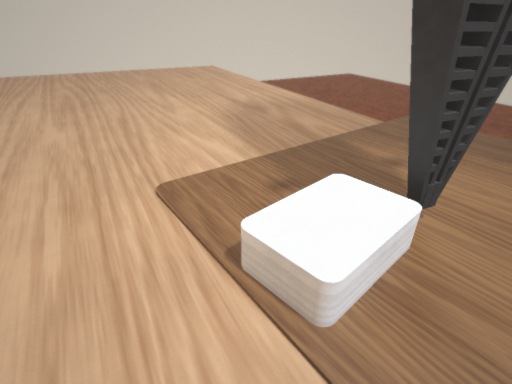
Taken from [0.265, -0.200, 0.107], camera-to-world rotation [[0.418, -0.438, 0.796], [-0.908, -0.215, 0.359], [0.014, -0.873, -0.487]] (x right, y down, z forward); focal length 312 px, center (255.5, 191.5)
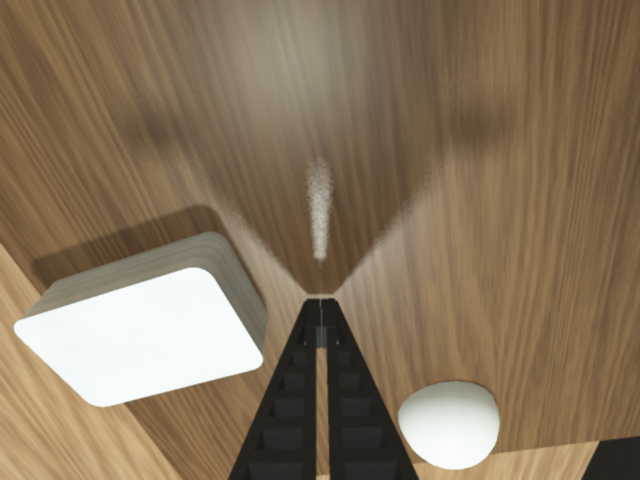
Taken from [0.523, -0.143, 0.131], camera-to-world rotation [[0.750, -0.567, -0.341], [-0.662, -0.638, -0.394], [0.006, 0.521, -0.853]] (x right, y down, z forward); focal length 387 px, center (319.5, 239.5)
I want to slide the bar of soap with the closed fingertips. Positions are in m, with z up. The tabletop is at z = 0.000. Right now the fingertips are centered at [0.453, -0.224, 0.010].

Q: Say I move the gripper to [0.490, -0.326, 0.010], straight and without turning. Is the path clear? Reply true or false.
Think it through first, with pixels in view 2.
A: Path of the gripper's tip: [321, 308] to [519, 389]
Height above the table: 0.010 m to 0.010 m
Nothing is in the way.
Answer: true
